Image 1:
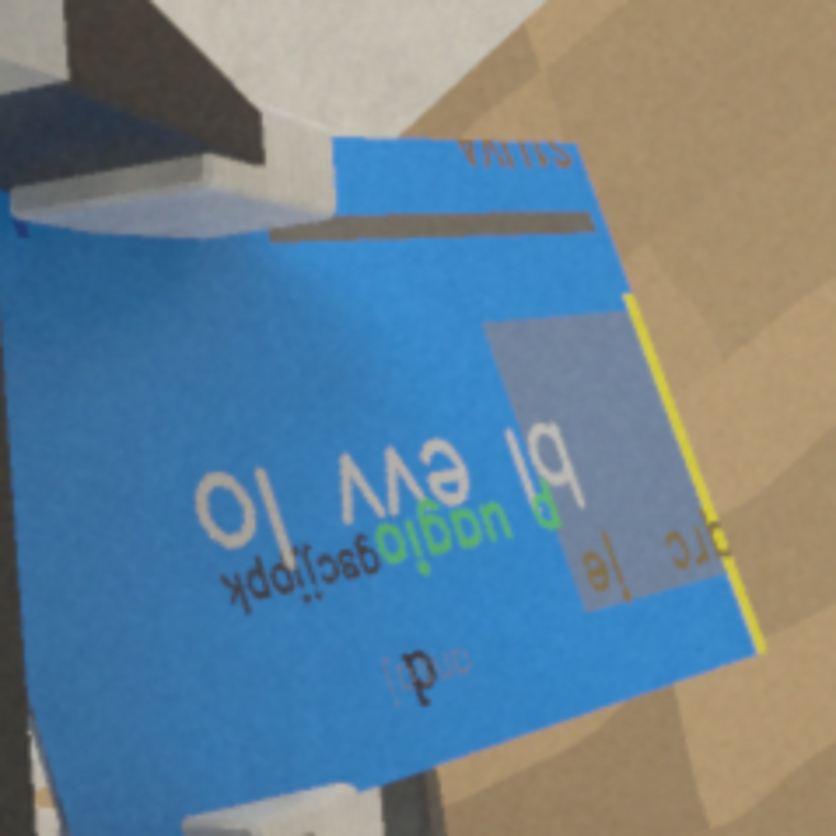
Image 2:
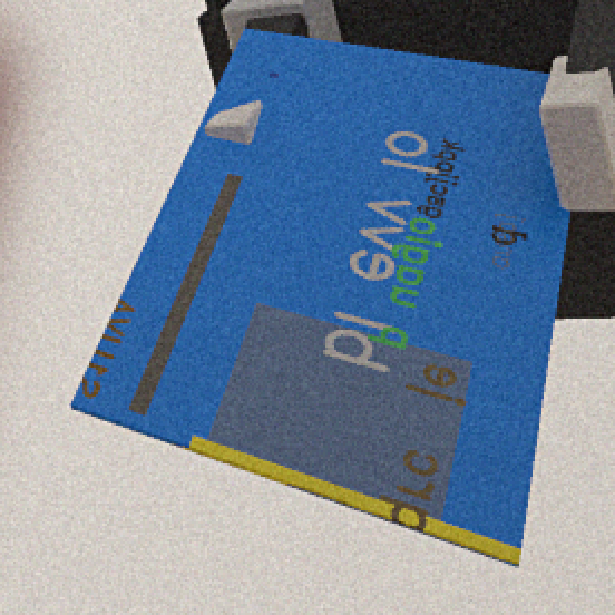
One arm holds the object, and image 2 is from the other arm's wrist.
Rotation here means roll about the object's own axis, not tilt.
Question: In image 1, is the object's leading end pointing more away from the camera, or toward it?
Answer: away

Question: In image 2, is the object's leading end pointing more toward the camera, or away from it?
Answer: toward

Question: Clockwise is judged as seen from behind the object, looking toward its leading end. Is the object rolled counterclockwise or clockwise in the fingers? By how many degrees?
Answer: counterclockwise, 16°
